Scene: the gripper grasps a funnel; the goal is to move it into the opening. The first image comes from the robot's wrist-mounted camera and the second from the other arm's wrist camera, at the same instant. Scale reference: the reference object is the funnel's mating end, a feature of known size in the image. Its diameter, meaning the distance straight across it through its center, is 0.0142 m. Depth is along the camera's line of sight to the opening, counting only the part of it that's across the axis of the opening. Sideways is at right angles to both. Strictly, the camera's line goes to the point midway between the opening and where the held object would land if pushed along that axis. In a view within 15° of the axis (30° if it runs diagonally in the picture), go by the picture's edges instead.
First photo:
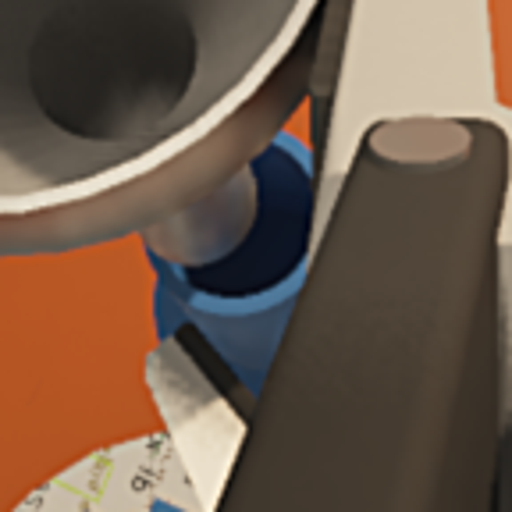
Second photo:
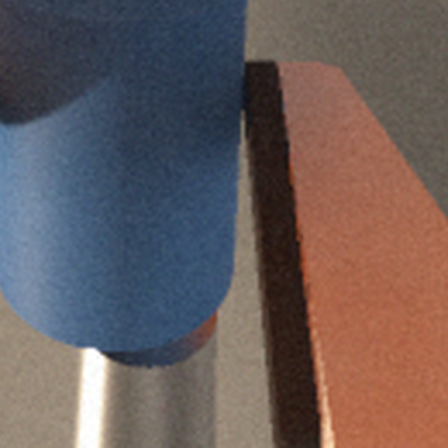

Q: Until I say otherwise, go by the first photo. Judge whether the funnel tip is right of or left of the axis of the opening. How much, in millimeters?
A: left, 3 mm
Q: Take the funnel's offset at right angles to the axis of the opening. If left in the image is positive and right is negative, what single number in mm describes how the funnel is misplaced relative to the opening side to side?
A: +3 mm
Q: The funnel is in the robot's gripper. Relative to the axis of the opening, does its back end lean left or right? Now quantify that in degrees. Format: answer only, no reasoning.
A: right, 1°
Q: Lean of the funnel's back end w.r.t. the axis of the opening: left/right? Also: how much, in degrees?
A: right, 1°
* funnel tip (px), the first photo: [195, 202]
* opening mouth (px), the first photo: [237, 216]
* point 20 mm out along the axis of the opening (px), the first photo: [206, 160]
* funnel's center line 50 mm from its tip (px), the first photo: [92, 23]
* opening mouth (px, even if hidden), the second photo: [114, 259]
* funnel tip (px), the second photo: [145, 311]
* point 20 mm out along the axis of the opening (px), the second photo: [112, 437]
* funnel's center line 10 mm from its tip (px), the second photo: [141, 399]
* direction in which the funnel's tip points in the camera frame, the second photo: [0.02, -0.86, -0.51]
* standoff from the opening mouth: 7 mm
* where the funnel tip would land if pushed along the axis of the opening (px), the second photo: [146, 244]
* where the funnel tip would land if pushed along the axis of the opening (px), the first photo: [206, 221]
